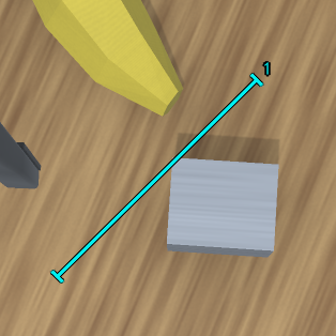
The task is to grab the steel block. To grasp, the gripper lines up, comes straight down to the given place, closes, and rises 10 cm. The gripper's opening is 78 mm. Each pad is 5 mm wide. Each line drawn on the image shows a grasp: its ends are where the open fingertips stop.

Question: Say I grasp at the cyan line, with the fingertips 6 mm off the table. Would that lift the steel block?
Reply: No.
